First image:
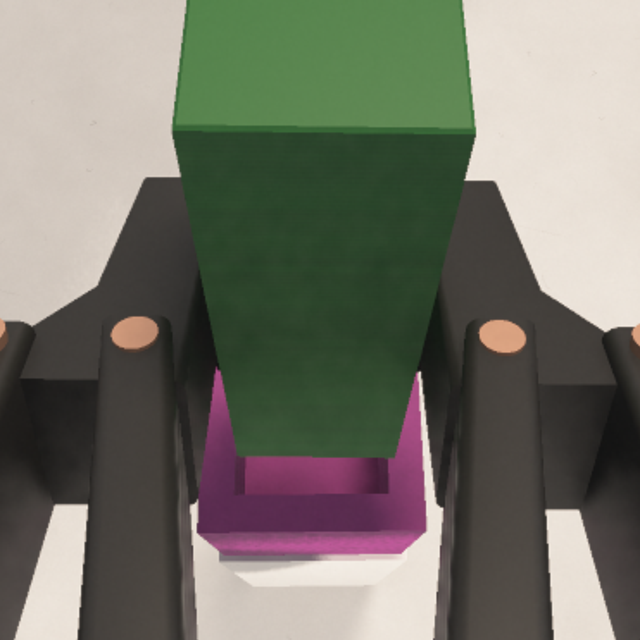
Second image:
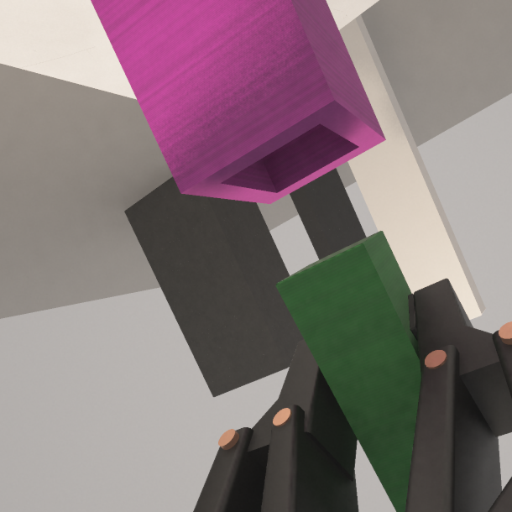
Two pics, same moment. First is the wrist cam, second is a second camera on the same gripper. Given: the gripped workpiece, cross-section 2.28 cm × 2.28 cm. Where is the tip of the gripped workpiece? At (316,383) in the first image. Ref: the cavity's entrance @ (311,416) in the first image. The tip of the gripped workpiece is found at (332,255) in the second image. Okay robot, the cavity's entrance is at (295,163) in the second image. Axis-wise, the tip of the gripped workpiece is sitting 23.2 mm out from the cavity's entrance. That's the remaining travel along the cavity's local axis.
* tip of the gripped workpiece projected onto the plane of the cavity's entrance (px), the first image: (316,415)
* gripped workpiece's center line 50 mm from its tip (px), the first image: (320,207)
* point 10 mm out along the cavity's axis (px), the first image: (310,403)
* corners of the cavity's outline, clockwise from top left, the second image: (220,183), (320,123), (359,146), (277,193)
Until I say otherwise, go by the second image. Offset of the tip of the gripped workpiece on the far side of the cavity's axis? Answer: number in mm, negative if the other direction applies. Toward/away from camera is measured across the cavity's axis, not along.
0.4
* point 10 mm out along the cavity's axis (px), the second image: (312,202)
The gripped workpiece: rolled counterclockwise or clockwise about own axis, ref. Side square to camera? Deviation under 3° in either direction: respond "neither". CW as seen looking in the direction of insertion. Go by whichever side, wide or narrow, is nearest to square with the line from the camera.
counterclockwise
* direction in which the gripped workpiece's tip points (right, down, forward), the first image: [-0.01, 0.54, 0.84]
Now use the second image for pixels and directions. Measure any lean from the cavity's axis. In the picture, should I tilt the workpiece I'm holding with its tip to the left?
No
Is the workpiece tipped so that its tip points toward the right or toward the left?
Its tip points toward the left.
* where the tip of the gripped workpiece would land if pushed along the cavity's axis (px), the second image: (292,165)
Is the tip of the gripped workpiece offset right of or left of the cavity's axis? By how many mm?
left, 0.9 mm
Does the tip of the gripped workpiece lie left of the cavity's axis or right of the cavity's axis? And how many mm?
left, 0.9 mm
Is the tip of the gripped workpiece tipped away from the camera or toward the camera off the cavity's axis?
toward
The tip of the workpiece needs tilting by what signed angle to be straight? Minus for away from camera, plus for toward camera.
-8°
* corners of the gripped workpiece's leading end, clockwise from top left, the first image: (245,315), (389,316), (394,458), (237,457)
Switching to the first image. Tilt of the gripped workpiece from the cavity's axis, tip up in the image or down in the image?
down
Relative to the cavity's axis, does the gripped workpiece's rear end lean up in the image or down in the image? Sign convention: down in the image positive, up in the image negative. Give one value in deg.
-8
